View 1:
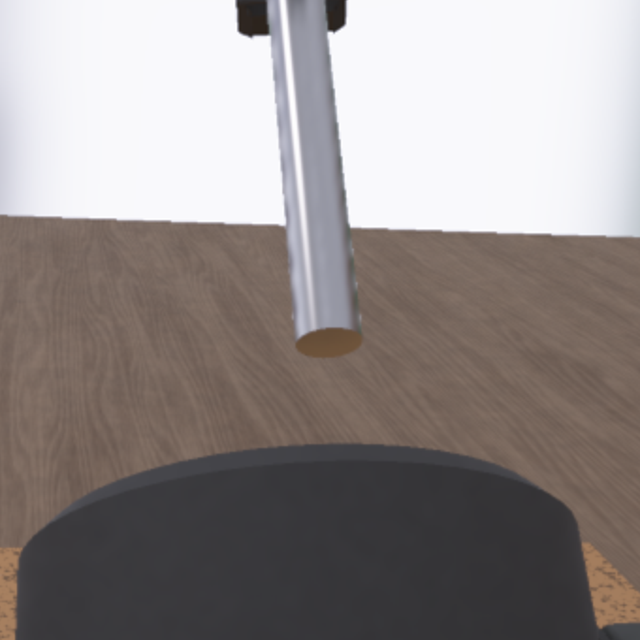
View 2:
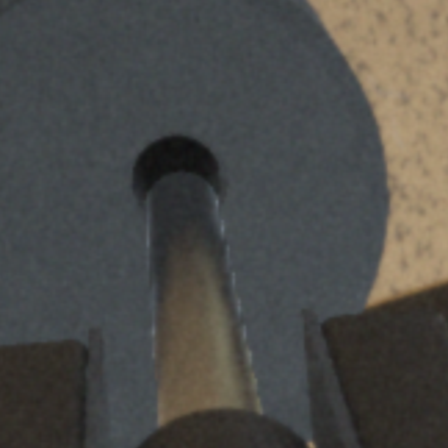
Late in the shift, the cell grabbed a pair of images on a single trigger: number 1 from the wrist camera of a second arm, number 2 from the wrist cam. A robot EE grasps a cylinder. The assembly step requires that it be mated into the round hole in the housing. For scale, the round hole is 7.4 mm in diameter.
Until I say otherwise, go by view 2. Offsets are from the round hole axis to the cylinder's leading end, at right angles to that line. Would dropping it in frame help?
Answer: Yes
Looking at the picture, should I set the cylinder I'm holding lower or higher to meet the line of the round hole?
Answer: lower
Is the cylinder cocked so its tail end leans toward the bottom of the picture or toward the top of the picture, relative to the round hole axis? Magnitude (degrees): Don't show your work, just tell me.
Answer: 0.0°
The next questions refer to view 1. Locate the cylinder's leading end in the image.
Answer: x=329, y=343
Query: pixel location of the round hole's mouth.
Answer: x=320, y=522
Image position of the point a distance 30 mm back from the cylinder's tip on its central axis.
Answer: x=300, y=49
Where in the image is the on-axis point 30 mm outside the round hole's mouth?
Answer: x=290, y=186
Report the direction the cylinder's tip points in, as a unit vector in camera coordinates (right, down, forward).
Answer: [0.05, 0.88, -0.48]
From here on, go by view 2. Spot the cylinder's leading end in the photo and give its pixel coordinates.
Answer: x=181, y=208
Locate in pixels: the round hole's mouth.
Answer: x=176, y=181
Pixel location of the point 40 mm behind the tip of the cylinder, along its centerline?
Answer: x=210, y=421
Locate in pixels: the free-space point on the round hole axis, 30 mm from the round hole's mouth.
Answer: x=192, y=302
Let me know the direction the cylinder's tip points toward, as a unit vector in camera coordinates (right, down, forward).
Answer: [0.01, -0.07, 1.00]
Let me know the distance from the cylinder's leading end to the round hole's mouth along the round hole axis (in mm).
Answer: 15 mm
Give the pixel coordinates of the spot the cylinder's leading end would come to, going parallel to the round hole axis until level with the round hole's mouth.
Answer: x=175, y=158
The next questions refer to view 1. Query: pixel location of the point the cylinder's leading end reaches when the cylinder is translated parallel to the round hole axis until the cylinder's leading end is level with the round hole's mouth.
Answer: x=346, y=520
